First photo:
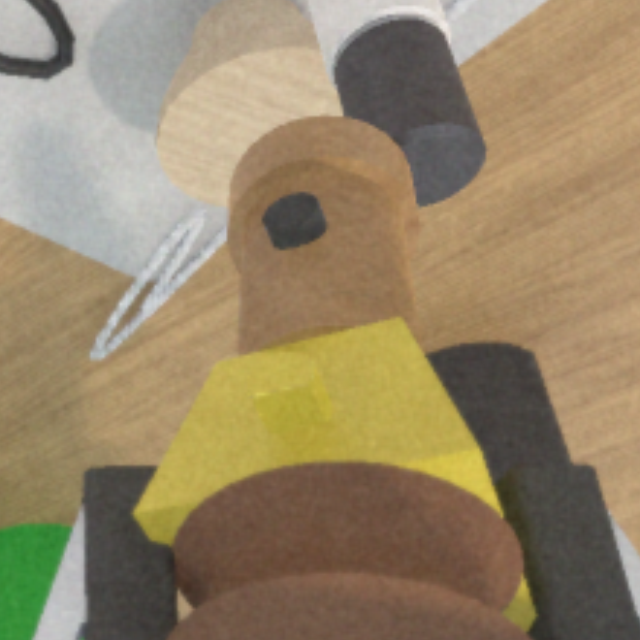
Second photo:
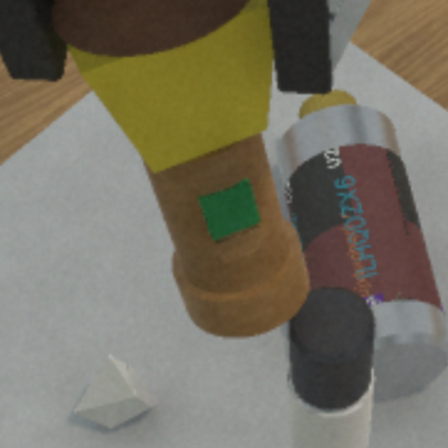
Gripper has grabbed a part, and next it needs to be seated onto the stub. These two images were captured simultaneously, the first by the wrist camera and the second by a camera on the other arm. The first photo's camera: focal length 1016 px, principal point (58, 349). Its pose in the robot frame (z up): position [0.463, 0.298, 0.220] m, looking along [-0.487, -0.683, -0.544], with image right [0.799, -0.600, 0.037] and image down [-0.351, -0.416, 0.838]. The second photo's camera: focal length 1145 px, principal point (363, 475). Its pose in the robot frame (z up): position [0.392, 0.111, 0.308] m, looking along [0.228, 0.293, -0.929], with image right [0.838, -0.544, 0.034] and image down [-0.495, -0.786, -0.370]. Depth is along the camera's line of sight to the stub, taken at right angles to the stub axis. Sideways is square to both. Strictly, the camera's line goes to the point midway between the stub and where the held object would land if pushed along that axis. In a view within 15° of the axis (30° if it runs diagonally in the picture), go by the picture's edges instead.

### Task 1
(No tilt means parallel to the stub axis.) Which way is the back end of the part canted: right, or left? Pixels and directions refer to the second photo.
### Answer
It's canted left.

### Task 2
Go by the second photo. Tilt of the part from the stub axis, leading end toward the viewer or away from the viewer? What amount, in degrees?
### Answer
toward, 15 degrees

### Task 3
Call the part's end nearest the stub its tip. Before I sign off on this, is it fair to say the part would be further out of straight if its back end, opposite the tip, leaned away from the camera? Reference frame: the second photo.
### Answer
Yes

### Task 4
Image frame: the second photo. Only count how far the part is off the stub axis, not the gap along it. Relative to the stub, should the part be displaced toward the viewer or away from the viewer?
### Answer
Toward the viewer

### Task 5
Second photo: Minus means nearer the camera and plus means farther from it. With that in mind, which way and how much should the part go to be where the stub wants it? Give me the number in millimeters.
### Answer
-3.8 mm
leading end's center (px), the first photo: (318, 192)
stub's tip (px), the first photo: (425, 174)
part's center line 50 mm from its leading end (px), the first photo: (337, 522)
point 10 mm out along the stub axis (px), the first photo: (444, 236)
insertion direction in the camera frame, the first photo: [-0.04, -0.84, 0.54]
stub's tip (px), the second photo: (331, 321)
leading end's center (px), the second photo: (247, 292)
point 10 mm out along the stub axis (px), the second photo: (332, 291)
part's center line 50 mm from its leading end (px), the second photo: (165, 28)
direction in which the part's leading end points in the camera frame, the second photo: [0.14, 0.59, 0.80]
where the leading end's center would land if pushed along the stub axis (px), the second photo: (248, 305)
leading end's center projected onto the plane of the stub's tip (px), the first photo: (312, 166)

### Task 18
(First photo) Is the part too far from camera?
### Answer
No

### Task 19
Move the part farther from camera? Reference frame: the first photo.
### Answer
Yes

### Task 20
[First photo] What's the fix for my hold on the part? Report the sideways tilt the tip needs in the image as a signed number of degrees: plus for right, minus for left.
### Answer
-4°

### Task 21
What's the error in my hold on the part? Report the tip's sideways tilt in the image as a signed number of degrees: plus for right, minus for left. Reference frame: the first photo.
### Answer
4°

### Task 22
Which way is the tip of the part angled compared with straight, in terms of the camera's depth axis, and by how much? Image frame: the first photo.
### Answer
Away from the camera, 17°
